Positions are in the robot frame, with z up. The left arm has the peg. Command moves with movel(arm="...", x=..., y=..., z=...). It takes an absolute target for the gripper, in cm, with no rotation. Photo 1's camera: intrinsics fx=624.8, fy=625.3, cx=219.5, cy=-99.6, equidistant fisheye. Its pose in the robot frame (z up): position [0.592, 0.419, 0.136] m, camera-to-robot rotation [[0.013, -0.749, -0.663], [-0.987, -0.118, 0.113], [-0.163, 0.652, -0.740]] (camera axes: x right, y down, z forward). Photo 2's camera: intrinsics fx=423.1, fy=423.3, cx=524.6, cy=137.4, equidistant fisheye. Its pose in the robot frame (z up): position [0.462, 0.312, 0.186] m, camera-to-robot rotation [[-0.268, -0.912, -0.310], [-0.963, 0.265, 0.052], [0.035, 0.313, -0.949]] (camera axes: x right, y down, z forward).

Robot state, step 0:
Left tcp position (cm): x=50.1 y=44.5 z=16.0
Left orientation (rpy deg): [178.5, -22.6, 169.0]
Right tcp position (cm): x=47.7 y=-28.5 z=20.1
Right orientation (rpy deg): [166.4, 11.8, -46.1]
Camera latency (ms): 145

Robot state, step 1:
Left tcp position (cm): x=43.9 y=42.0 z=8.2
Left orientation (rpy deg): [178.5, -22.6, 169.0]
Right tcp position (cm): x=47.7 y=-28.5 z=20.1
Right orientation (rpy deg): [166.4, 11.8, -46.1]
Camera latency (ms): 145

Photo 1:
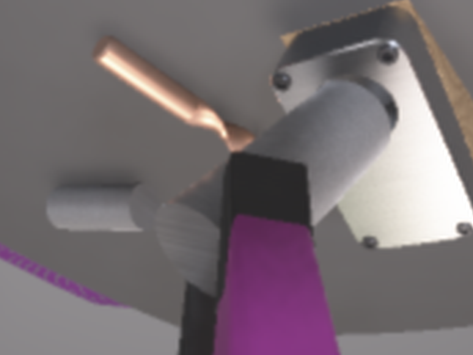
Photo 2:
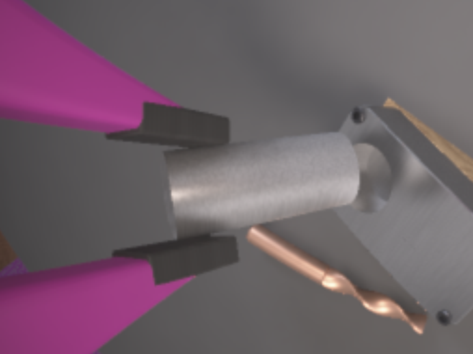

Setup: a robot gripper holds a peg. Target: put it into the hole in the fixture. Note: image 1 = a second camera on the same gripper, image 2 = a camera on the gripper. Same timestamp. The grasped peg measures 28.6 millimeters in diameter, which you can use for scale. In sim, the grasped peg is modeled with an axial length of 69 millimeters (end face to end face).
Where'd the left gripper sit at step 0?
x=50.1 y=44.5 z=16.0
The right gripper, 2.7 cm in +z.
movel(arm="right", x=47.7, y=-28.5, z=22.8)
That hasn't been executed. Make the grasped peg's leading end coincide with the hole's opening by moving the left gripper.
movel(arm="left", x=42.9, y=41.7, z=7.2)
